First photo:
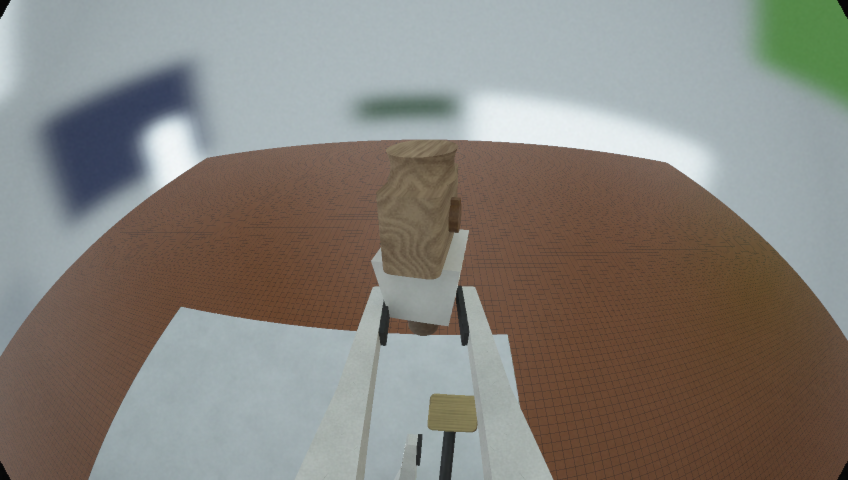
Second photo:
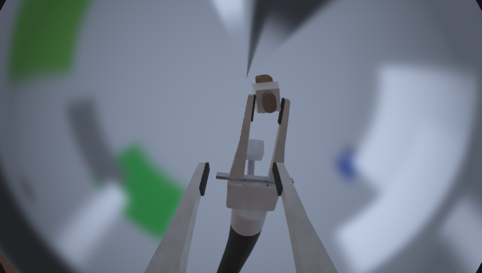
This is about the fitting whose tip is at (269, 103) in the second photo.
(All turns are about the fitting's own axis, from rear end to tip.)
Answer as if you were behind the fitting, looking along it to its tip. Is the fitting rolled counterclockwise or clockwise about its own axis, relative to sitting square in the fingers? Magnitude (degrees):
Clockwise, 13°

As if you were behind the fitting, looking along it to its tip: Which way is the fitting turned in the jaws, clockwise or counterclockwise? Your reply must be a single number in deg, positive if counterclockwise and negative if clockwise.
-13

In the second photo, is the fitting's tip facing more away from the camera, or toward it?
Toward
